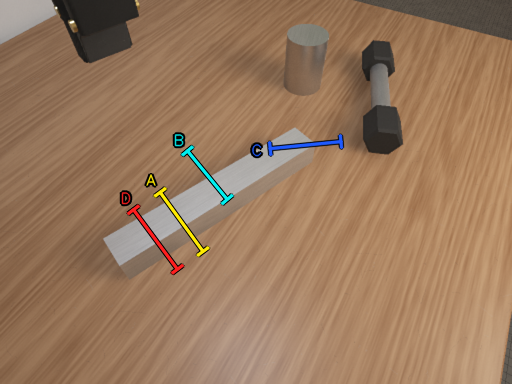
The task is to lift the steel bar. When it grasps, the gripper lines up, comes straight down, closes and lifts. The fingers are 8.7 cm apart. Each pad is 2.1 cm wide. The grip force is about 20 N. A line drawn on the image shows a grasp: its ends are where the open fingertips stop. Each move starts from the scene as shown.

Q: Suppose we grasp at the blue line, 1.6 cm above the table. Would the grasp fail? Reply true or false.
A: true

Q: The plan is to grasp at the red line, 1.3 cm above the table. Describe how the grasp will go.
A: It swings in the fingers, since they grip too far from its center of mass.

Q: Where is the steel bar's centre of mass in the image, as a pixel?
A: [221, 195]
